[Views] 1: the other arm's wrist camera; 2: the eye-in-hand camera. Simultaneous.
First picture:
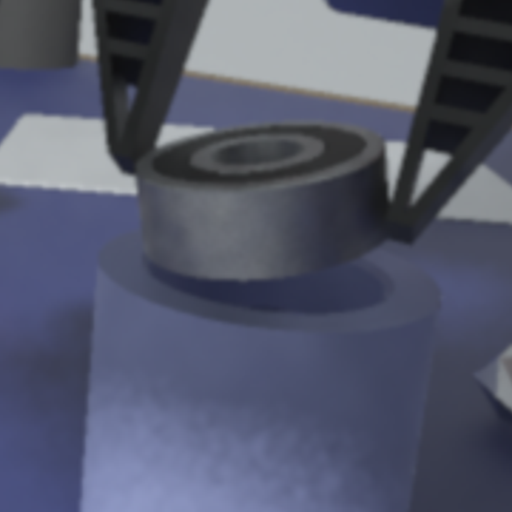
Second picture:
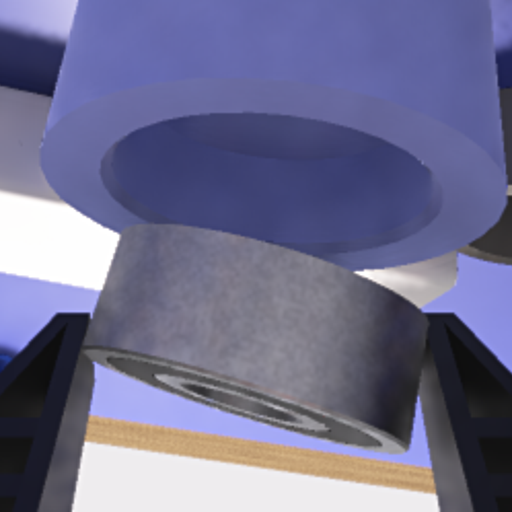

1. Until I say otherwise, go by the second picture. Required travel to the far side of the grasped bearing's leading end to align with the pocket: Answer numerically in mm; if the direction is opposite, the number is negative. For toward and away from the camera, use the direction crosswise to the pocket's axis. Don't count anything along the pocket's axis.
-6.2
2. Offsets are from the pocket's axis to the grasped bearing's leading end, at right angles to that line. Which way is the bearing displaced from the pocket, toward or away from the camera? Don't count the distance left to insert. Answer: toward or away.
away
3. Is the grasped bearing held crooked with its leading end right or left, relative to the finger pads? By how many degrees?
right, 15 deg
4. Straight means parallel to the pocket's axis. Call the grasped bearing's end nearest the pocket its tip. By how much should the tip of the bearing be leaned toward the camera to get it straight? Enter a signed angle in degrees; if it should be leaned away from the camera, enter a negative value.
-6°
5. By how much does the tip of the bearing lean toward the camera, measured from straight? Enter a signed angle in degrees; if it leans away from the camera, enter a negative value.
6°
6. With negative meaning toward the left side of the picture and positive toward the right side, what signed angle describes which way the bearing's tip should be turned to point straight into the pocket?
-10°
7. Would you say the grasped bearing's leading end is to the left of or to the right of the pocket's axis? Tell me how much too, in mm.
right, 0.7 mm
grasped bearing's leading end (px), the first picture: (265, 233)
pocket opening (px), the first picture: (265, 268)
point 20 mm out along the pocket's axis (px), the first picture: (281, 128)
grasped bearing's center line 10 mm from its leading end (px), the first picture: (258, 160)
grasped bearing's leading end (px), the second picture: (270, 283)
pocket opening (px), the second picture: (269, 193)
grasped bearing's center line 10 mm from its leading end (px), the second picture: (244, 389)
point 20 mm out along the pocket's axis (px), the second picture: (252, 413)
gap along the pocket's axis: 6.8 mm
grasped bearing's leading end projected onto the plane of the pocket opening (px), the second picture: (275, 217)
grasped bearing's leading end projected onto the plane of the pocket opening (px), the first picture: (259, 282)
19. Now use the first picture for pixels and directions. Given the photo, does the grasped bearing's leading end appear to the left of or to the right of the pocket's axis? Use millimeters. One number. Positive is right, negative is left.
-0.6
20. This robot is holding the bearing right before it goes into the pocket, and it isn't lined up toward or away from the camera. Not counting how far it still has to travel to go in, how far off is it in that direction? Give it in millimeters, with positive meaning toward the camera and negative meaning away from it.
+6.2 mm
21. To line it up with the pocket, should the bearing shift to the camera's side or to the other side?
the other side
